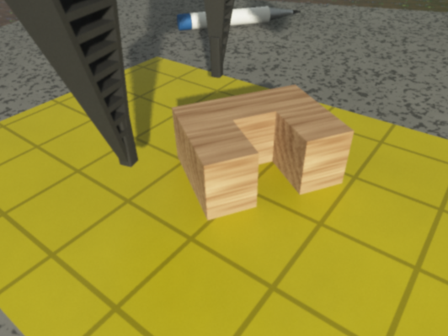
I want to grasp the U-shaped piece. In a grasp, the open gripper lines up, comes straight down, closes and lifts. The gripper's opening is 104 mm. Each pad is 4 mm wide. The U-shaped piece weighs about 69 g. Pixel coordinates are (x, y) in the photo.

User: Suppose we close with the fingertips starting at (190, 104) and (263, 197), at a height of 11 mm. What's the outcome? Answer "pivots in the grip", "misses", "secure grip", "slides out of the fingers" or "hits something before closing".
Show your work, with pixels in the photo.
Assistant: Way in: clear.
The fingers overlap it by 21 mm from their tips.
Width at the pads: 57 mm
Once gripped, the pads press on it about 5° from head-on.
Weight: about 69 g
Center of mass: (254, 142), 16 mm horizontally from the middle of where it's gripped
The pads can hold that.
Answer: secure grip
